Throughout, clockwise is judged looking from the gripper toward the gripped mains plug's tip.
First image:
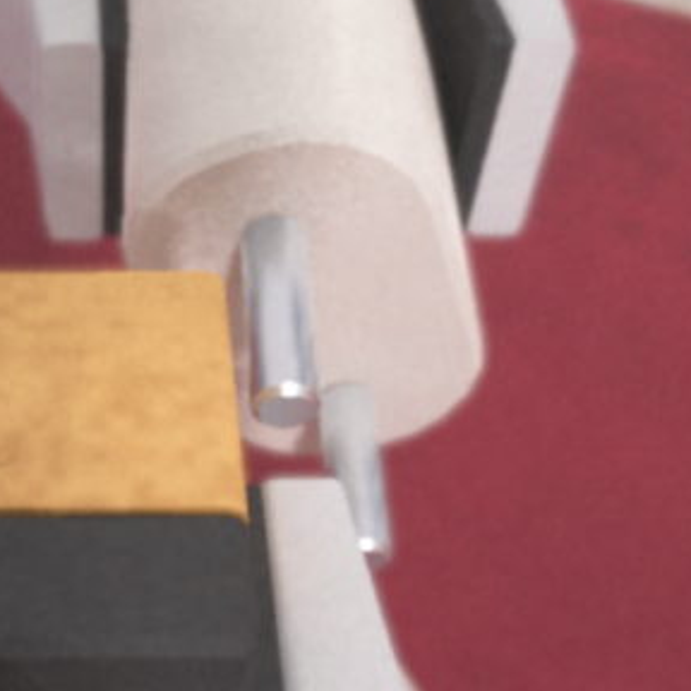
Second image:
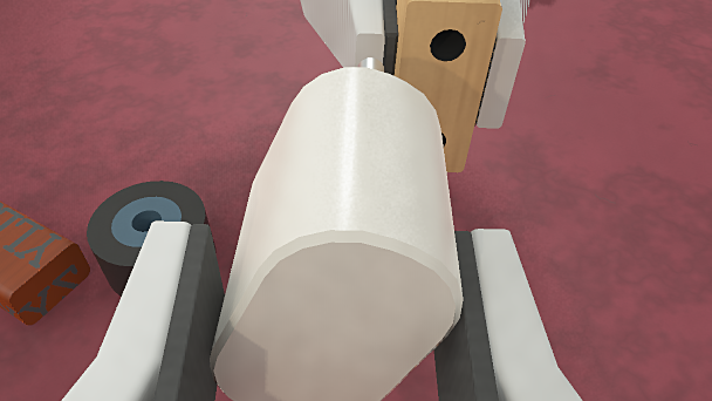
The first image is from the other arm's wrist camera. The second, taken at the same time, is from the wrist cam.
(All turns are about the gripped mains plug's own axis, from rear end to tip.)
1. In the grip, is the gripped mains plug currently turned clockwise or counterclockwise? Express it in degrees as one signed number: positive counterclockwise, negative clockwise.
-24
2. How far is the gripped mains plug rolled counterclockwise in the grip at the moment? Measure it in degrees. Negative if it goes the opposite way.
-24
